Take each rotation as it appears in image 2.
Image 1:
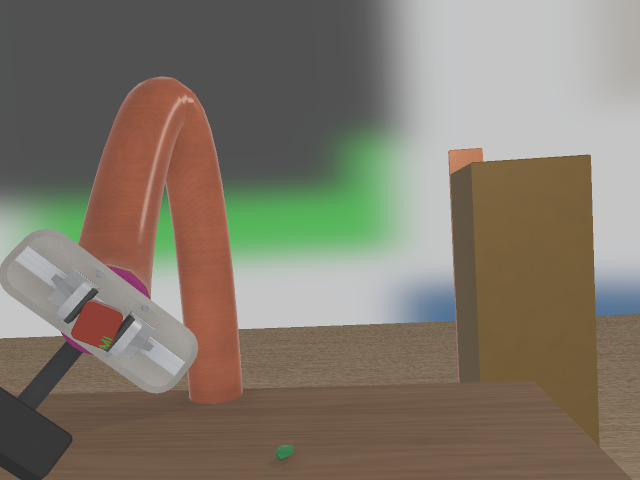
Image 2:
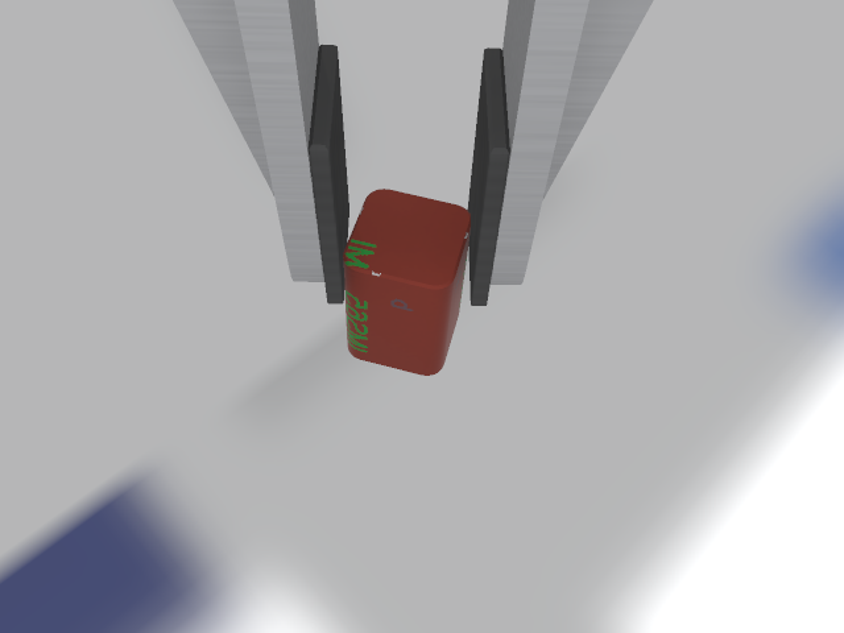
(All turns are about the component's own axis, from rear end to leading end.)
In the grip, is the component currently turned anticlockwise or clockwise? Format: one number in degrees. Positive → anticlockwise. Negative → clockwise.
-15
